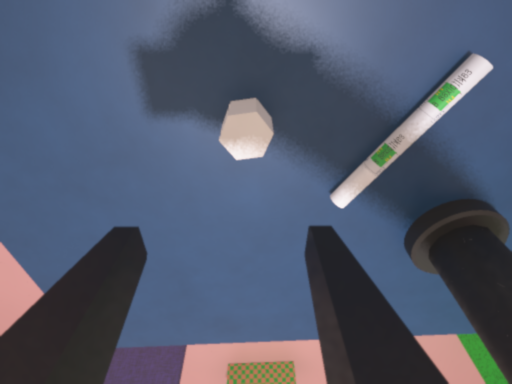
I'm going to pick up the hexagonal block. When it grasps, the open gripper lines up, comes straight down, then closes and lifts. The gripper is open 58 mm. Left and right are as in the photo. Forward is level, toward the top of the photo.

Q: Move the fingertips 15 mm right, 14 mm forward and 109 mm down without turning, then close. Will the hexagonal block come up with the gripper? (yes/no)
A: no

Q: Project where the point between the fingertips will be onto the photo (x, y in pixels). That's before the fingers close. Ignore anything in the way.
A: (261, 101)

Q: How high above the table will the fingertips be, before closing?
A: 28 mm
